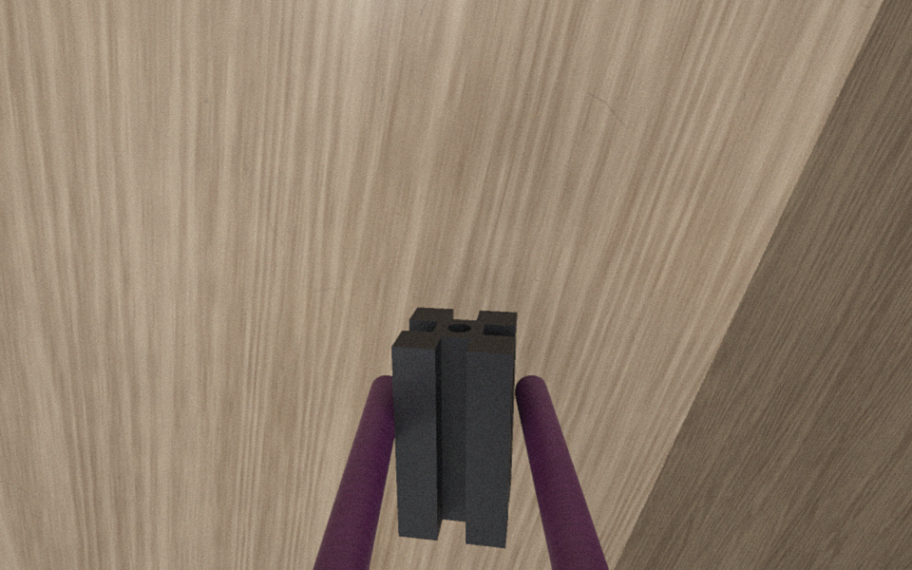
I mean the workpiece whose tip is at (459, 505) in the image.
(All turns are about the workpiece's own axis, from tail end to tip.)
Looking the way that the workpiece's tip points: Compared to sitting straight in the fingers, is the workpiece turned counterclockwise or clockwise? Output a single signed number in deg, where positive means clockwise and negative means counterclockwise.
9
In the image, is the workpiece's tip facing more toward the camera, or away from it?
Away
